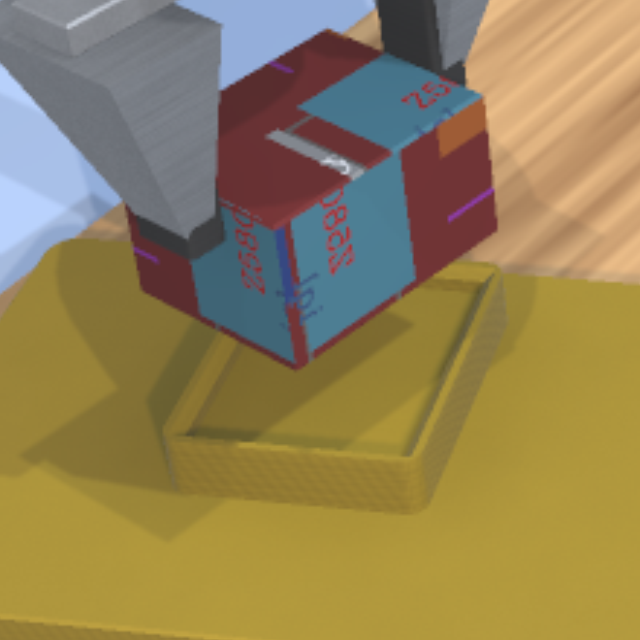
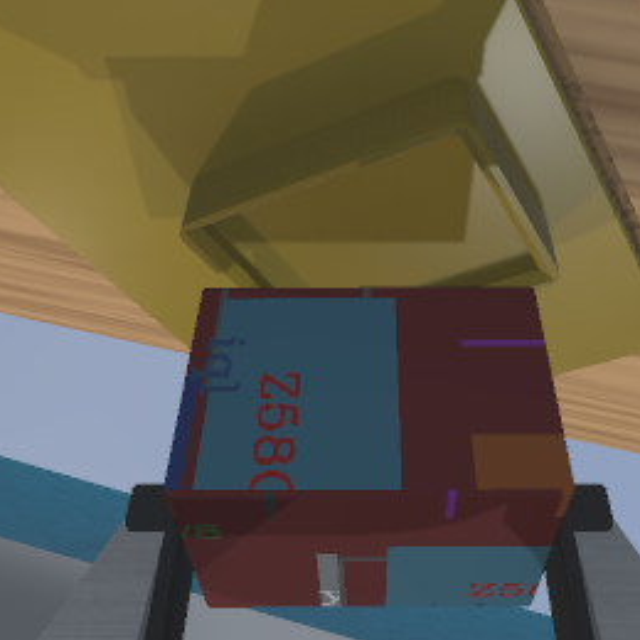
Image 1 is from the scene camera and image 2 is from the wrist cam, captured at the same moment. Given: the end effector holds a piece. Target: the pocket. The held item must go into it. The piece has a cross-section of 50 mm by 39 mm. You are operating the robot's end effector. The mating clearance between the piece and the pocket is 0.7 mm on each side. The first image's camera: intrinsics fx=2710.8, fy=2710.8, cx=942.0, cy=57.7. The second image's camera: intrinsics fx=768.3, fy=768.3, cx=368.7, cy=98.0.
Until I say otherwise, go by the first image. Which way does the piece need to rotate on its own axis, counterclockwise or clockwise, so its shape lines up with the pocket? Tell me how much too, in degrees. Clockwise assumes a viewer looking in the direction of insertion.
27° counterclockwise
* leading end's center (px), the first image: (323, 263)
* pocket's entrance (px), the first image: (338, 348)
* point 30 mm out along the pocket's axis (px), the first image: (319, 216)
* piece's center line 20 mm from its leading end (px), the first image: (309, 172)
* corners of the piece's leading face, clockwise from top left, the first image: (147, 293), (346, 166), (493, 233), (297, 371)
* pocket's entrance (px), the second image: (374, 256)
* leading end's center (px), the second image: (368, 356)
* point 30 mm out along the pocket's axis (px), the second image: (376, 408)
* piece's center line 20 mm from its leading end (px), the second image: (369, 477)
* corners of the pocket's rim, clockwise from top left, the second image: (198, 235), (458, 139), (541, 277), (310, 347)
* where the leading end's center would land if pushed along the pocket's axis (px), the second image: (368, 258)
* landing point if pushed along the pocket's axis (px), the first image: (336, 352)
